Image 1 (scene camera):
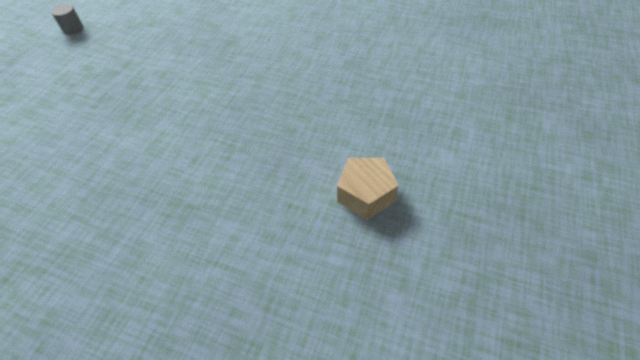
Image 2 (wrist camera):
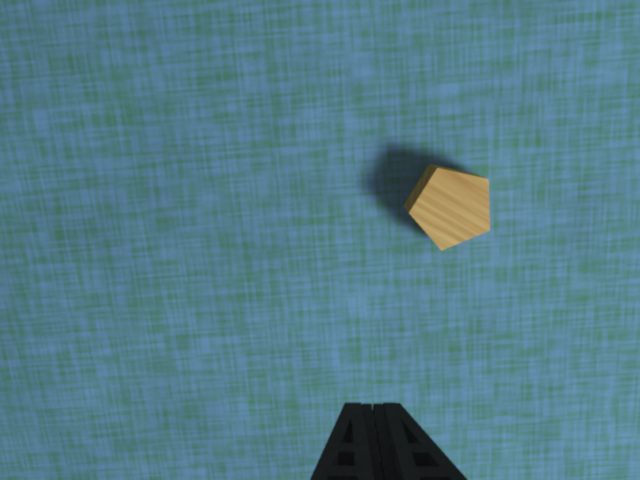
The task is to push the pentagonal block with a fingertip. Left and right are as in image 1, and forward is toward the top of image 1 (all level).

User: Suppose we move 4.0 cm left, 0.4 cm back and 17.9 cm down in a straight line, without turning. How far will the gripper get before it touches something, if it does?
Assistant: About 14.1 cm
